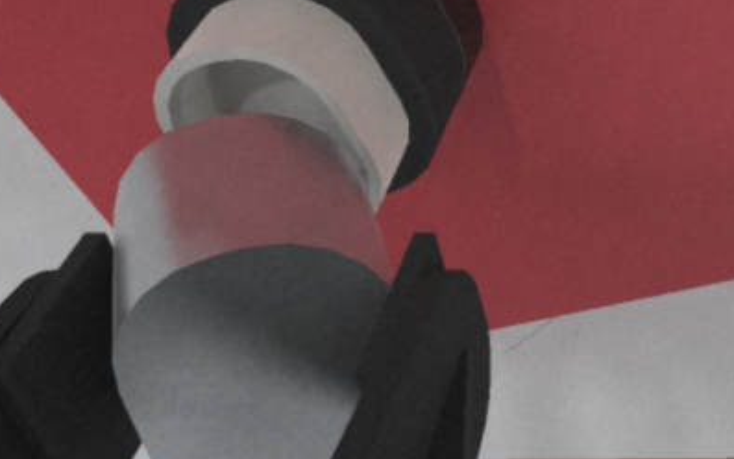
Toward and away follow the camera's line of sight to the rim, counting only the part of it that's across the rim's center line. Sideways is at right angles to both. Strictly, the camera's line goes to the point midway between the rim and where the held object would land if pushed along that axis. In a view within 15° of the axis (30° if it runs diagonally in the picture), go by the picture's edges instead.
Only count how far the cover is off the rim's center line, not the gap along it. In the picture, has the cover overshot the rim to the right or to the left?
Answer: It has overshot to the right.

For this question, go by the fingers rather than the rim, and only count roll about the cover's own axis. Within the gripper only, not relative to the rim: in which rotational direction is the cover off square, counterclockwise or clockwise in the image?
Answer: Counterclockwise

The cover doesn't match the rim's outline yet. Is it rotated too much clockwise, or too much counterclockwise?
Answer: It's rotated too much clockwise.

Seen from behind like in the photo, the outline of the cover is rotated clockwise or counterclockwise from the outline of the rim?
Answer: clockwise

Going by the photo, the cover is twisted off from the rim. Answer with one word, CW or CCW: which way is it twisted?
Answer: CW

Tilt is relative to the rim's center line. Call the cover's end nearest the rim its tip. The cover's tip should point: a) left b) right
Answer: b

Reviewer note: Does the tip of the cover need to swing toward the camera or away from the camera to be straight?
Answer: The tip needs to swing 22° toward the camera.

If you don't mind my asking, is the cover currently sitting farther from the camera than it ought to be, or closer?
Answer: farther

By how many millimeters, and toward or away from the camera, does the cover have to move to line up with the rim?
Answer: 0.8 mm toward the camera.

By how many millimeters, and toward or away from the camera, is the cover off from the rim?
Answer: 0.8 mm away from the camera.
